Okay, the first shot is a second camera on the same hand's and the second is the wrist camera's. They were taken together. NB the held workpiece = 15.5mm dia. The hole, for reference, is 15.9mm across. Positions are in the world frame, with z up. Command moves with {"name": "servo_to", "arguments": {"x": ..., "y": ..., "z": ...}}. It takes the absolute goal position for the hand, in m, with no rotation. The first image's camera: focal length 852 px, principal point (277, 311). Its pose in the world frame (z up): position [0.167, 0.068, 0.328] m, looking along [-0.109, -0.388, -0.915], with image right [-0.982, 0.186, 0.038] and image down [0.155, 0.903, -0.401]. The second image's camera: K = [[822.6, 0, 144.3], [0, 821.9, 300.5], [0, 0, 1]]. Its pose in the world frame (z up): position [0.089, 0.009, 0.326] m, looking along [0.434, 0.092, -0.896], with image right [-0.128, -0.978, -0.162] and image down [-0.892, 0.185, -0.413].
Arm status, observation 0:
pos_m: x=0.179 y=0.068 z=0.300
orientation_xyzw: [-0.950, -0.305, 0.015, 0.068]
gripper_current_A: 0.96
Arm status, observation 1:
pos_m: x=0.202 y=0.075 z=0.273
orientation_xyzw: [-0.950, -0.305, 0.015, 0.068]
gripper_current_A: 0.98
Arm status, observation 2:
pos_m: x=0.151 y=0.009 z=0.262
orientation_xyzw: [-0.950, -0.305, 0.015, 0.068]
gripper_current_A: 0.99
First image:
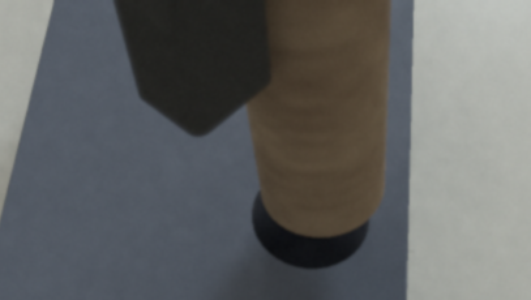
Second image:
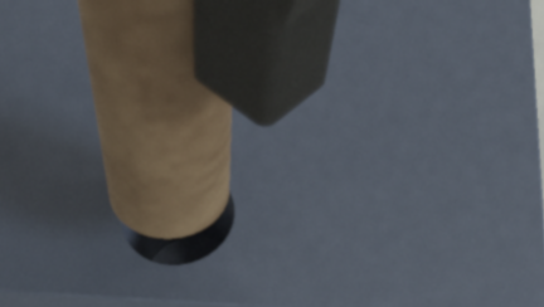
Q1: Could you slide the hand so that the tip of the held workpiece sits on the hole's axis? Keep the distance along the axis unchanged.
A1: {"name": "servo_to", "arguments": {"x": 0.152, "y": 0.009, "z": 0.262}}
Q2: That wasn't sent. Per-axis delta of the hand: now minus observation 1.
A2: x=-0.051 y=-0.066 z=-0.011
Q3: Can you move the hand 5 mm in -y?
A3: {"name": "servo_to", "arguments": {"x": 0.151, "y": 0.004, "z": 0.262}}
